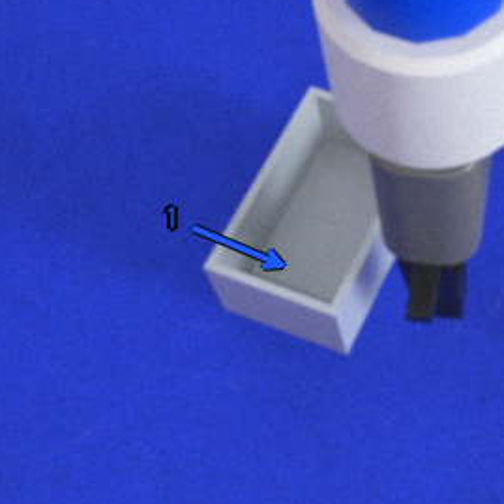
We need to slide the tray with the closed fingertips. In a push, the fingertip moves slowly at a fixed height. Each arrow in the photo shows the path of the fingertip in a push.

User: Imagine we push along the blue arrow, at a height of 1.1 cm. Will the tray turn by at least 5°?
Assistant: Yes
